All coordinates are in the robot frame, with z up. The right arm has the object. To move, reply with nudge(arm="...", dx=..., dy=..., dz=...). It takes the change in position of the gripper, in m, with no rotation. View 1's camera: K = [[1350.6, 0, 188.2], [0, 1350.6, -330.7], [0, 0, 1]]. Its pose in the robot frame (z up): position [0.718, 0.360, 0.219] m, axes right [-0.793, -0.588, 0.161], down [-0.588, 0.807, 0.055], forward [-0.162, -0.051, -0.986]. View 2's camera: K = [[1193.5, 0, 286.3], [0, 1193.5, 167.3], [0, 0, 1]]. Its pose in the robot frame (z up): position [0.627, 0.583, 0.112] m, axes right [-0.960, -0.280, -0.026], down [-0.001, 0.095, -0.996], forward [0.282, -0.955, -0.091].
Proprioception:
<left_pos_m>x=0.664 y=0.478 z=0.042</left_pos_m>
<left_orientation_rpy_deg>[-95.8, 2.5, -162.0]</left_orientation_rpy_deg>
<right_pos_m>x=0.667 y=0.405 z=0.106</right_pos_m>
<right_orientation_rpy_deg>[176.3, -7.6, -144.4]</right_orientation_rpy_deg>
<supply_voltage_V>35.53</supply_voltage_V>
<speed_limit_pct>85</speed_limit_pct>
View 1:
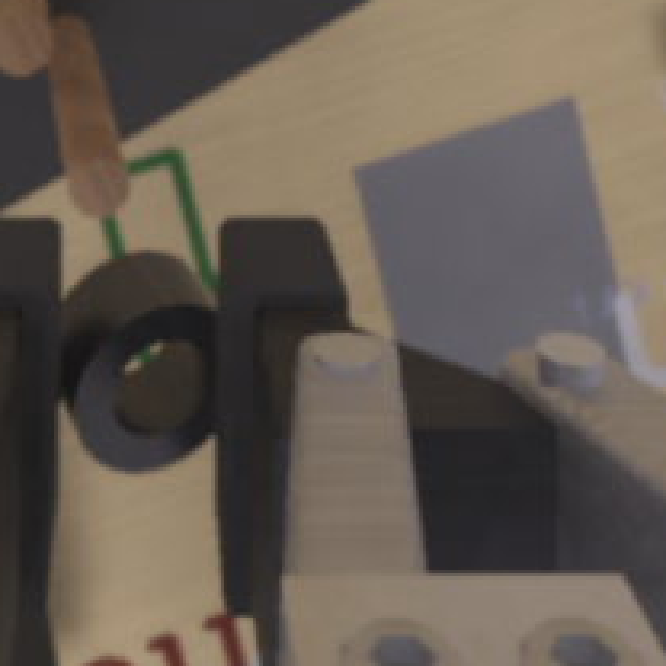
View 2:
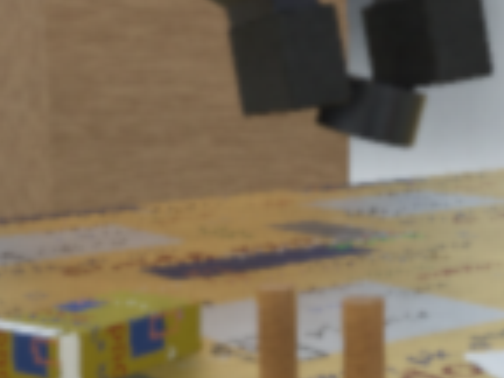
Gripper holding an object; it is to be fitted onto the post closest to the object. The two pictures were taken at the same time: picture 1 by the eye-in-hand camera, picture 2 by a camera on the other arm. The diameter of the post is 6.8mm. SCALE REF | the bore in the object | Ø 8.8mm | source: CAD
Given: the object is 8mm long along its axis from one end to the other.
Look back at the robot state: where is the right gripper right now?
x=0.667 y=0.405 z=0.106
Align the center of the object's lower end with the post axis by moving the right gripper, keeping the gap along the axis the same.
nudge(arm="right", dx=0.001, dy=-0.001, dz=0.000)
